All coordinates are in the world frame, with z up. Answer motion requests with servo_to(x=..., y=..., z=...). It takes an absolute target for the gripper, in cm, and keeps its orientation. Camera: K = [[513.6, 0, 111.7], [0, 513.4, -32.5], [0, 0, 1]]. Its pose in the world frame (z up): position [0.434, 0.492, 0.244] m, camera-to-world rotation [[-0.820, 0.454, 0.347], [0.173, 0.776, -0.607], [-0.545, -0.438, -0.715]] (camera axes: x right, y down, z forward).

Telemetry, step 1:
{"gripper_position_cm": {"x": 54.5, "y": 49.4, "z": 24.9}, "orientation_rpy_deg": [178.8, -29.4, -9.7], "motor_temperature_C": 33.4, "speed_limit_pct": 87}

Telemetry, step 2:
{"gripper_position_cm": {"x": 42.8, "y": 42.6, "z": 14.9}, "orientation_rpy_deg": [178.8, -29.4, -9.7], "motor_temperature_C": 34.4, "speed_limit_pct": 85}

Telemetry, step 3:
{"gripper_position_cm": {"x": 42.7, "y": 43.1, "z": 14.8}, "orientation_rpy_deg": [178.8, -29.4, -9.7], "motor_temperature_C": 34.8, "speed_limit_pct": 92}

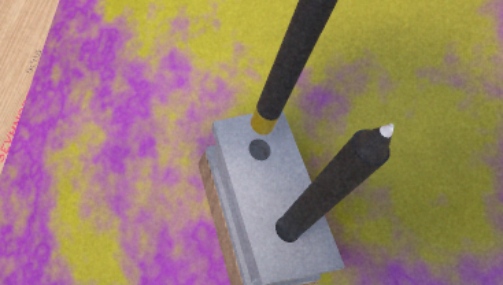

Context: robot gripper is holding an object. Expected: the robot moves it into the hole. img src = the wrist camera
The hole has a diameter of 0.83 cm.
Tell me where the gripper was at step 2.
{"x": 42.8, "y": 42.6, "z": 14.9}
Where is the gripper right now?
{"x": 42.7, "y": 43.1, "z": 14.8}
